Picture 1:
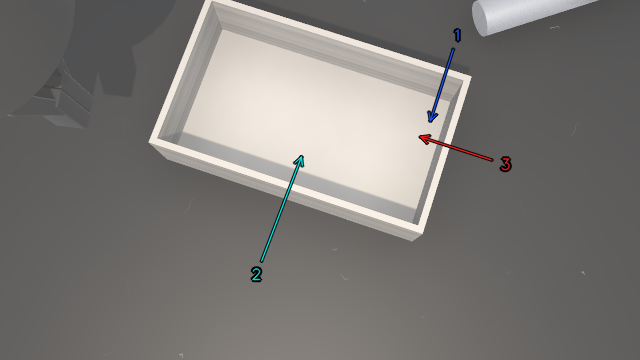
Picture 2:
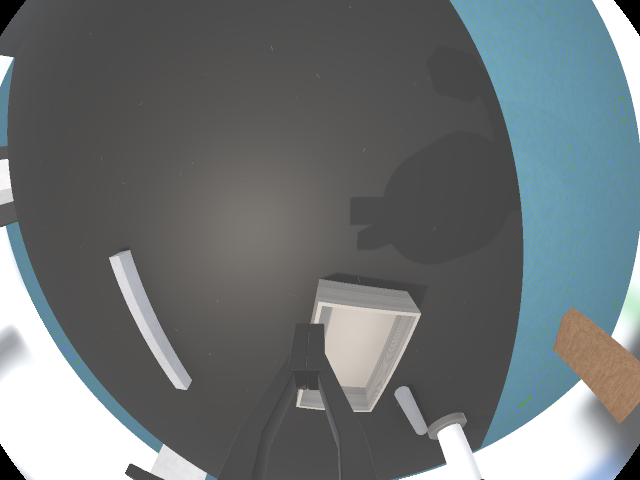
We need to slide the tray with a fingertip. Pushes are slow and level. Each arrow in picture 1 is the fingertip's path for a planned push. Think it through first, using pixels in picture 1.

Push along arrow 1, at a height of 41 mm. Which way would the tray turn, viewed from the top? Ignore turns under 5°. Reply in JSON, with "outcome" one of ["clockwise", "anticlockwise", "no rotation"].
Center of mass: (312, 122)
Path: (453, 49) to (430, 120)
Looking along the push, its line passes 72 mm left of the center of mass.
Pushing on the left turns it clockwise.
Answer: {"outcome": "clockwise"}
